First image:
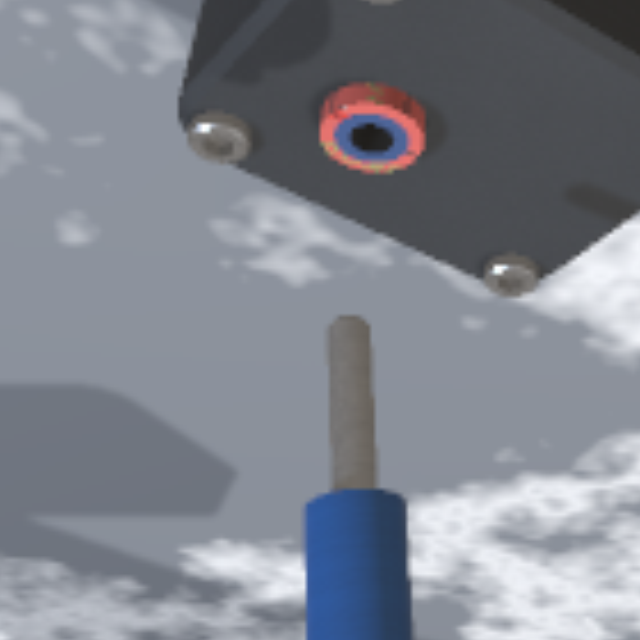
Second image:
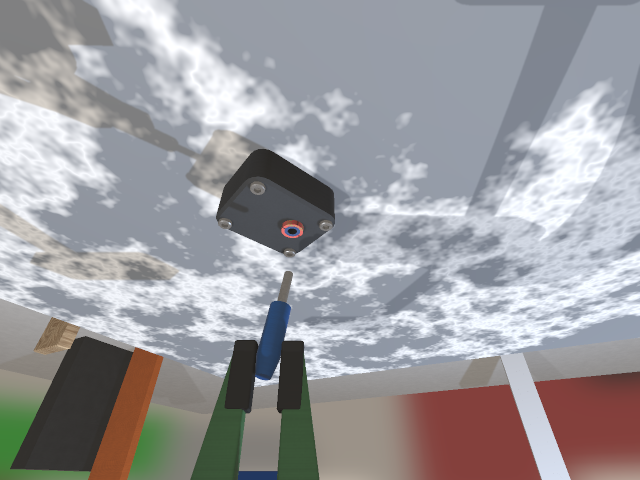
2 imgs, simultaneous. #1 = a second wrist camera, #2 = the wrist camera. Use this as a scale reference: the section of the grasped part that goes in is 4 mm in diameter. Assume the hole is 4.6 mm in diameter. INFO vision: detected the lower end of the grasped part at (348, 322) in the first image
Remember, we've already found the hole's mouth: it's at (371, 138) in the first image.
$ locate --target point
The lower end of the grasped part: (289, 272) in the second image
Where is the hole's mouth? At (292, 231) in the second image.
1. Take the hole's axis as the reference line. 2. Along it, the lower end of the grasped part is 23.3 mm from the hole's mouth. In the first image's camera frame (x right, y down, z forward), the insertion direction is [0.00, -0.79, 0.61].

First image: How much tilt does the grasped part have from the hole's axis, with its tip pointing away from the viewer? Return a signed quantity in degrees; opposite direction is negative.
-6

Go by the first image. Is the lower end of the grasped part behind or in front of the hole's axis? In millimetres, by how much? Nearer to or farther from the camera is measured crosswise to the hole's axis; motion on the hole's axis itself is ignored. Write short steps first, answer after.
The first image: tip at (348, 322), hole at (371, 138)
The second image: tip at (289, 272), hole at (292, 231)
Let g be the gap along the axis, d the offset away from the first image's camera, and s the offset to the right in the first image
s ≈ 0.0 mm
In the first image it looks 17.2 mm out along the axis: 0.76 g + 0.65 d = 17.2
In the second image it looks 18.7 mm out along the axis: 0.78 g - 0.62 d - 0.06 s = 18.7
Solving: g = 23.3 mm, d = -0.8 mm
Answer: in front, 0.8 mm
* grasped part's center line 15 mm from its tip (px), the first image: (354, 474)
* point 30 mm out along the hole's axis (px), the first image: (339, 388)
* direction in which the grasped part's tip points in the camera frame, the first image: [-0.12, -0.86, 0.50]
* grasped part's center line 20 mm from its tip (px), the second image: (279, 311)
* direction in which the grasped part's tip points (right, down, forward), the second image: [0.13, -0.71, 0.70]
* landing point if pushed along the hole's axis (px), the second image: (292, 232)
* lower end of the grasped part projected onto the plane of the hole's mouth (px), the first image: (372, 133)

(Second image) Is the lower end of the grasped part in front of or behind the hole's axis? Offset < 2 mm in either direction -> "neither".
neither
